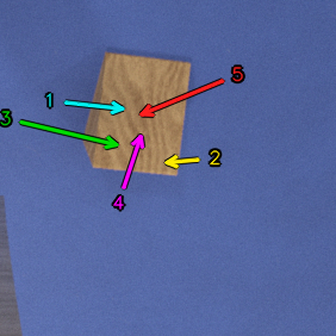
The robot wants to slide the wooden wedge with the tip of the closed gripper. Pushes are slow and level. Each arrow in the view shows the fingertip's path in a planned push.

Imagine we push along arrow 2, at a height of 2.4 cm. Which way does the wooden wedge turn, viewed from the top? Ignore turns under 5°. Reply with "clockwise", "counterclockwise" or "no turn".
clockwise
